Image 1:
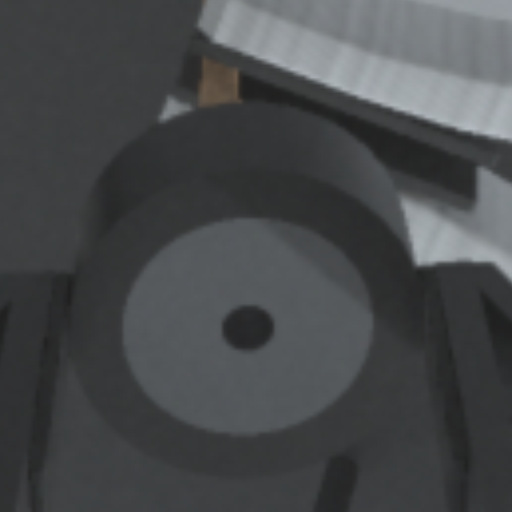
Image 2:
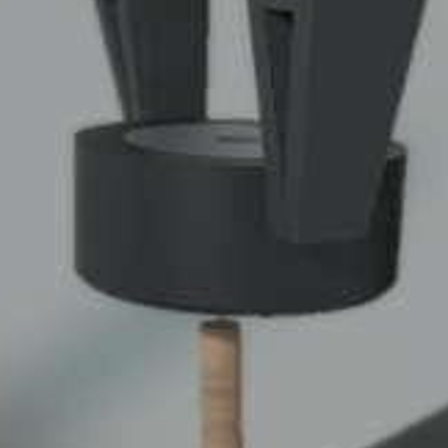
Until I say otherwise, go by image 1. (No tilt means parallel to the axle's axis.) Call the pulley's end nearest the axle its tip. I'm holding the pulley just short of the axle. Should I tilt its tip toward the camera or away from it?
Toward the camera.
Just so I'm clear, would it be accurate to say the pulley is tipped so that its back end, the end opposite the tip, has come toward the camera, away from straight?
Yes
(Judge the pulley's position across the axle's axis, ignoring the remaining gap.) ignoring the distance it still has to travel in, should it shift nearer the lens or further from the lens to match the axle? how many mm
further from the lens, 0.8 mm
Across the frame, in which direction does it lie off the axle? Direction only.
right
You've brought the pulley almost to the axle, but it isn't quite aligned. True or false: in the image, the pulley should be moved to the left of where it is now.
True
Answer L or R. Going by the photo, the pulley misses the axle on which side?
R
